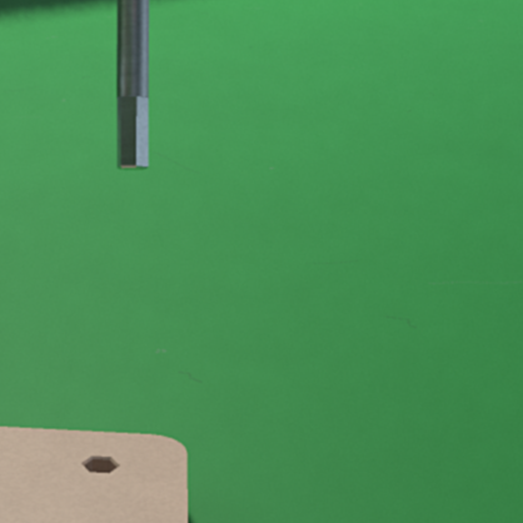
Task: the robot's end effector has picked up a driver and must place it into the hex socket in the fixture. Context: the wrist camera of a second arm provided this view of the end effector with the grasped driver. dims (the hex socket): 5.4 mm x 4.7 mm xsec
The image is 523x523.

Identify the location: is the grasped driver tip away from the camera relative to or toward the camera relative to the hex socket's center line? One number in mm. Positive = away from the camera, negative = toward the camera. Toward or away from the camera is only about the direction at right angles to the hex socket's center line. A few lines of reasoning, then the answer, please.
Lower end at [132, 169], hex socket at [100, 464]
Gap along the axis ≈ 49.3 mm
Pushed straight in, it lands at [122, 480]
Its miss has a component of 15.5 px toward the camera
Scale that way ≈ 3.16 px/mm
Offset = 15.5 / 3.16 = 4.9 mm
Answer: -4.9
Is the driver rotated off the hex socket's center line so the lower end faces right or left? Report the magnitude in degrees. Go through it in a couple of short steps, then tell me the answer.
Lower end at [132, 169]
20 mm back along its center line: [132, 28]
If it were straight, that would be at [137, 26]
The difference has a component of 3.7 px left
At about 7.21 px/mm, that's 3.7 / 7.21 = 0.5 mm
Its tail end leans asin(0.5 / 20) = 1° that way, so its lower end points right
Answer: Right, 1°
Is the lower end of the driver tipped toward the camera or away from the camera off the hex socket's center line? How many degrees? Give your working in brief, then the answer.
If it were straight, the driver would be seen about 75° from end-on
It's seen about 96° from end-on
Its tail end leans 96 - 75 = 21° away from the camera, so its lower end points toward the camera
Answer: Toward, 21°
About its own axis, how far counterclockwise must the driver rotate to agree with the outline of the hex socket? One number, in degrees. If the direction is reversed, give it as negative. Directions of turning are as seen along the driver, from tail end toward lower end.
14
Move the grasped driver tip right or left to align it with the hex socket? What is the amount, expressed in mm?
Left, 3.4 mm
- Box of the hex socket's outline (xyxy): [84, 457, 116, 472]
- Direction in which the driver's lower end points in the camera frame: [-0.01, 1.00, -0.05]
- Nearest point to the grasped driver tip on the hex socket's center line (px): [108, 159]
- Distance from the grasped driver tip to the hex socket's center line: 6.0 mm
